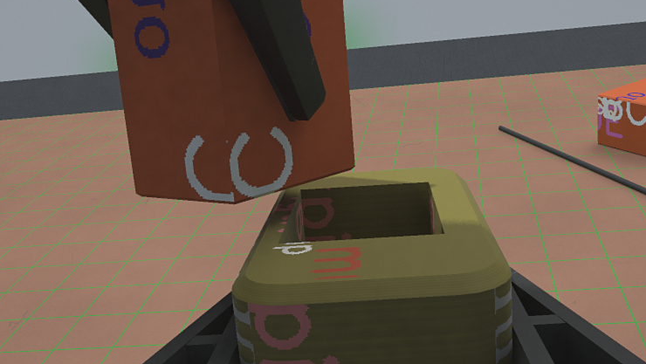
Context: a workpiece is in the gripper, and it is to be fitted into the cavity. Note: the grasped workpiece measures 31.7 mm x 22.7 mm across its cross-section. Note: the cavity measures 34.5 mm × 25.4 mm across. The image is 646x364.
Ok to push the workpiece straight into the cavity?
No. Tilt the workpiece's rear end 3 degrees nearer to the camera, pivoting on its leading end. Roll it 33 degrees anticlockwise, as seen from its rear end. Shift the workpiece 19.0 mm to the right and 5.1 mm nearer to the camera. Then slide it straight in.
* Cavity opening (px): (363, 208)
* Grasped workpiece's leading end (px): (251, 182)
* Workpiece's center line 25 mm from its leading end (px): (235, 37)
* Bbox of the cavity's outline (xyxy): [277, 181, 444, 243]
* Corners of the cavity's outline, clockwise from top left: (300, 189), (428, 181), (444, 233), (277, 243)
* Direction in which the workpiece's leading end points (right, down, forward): [0.06, 0.97, 0.23]
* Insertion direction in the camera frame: [0.06, 0.96, 0.28]
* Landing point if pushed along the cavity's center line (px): (254, 211)
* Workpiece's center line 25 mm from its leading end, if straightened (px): (235, 37)
